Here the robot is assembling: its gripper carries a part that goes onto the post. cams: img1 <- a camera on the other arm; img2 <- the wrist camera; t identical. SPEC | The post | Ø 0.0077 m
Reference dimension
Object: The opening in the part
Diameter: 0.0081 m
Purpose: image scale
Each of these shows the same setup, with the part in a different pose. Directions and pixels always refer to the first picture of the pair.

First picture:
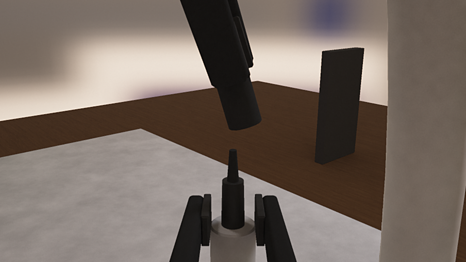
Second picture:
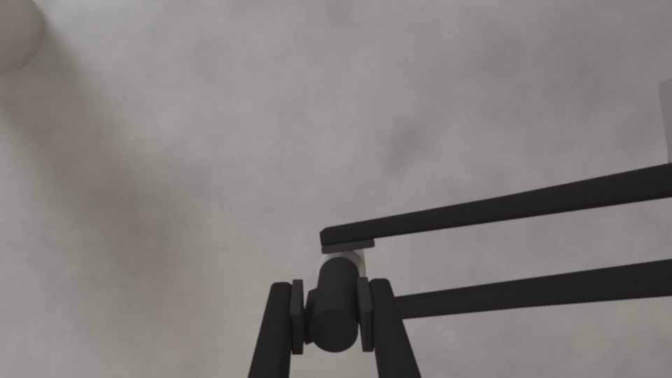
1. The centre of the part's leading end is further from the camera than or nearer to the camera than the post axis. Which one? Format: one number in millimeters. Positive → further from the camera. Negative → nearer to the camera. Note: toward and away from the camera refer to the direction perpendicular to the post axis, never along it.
-0.7
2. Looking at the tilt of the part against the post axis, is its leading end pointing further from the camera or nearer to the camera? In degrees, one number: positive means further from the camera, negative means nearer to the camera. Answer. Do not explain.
-3
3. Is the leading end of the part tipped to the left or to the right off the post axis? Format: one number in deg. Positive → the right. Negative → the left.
16
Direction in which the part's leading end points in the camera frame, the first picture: [0.28, 0.93, 0.23]

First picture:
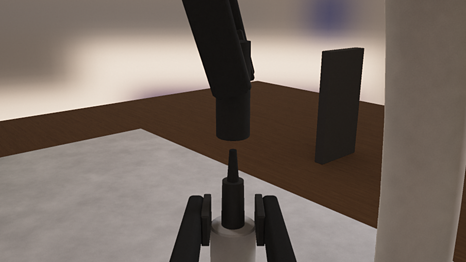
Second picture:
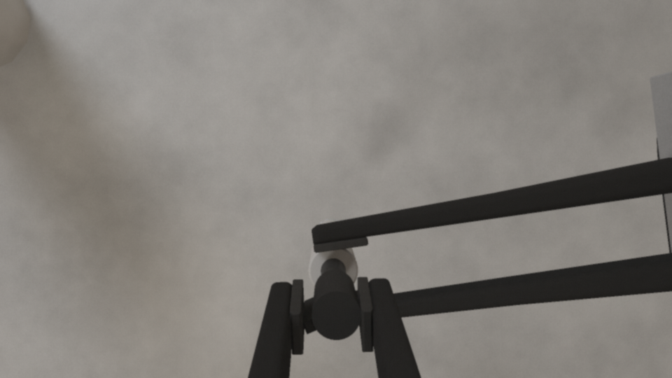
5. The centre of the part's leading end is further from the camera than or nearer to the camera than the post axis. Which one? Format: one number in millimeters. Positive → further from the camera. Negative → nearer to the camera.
0.0
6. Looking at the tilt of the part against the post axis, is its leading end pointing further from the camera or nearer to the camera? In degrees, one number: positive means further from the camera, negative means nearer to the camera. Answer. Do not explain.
0
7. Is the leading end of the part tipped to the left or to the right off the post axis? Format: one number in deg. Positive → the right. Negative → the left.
0
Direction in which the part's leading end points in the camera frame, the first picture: [0.00, 0.96, 0.29]

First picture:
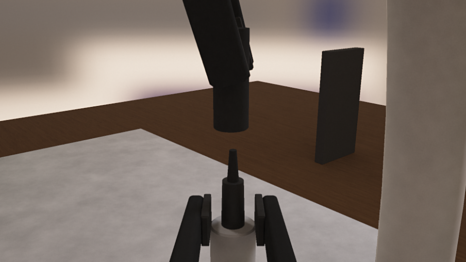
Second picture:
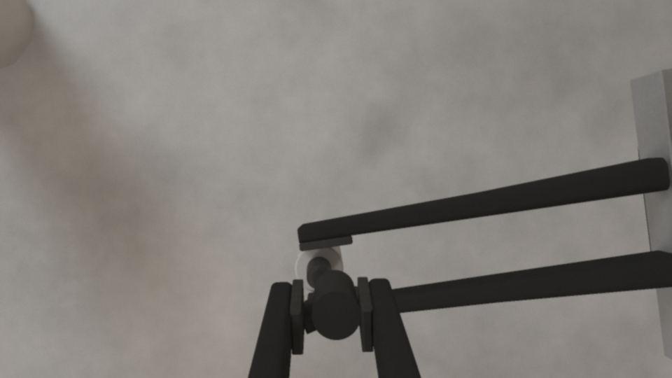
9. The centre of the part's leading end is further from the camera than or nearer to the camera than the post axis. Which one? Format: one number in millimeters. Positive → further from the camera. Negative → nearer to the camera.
-4.3
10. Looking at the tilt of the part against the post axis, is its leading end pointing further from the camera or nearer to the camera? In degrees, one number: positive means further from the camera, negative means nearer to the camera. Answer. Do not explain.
0
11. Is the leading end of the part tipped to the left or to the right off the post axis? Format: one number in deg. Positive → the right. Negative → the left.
0
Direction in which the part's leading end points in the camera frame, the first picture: [0.00, 0.96, 0.29]
